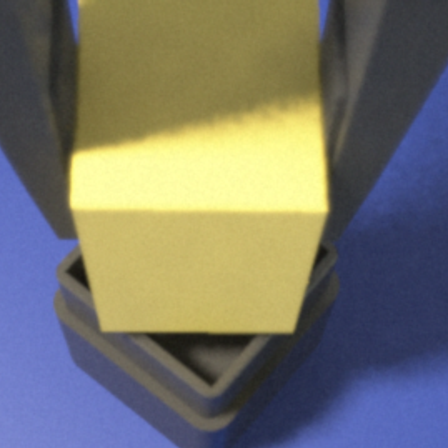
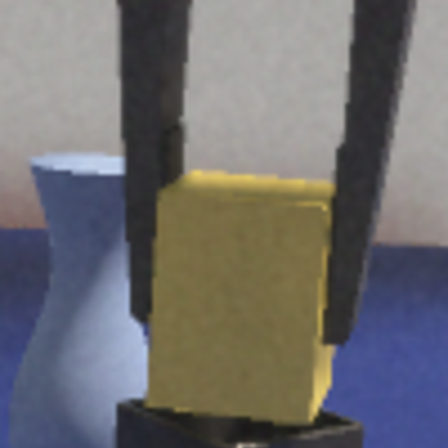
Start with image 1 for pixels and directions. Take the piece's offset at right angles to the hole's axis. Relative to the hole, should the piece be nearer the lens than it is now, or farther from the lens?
Nearer
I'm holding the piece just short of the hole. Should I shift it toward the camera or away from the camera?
I should shift it toward the camera.
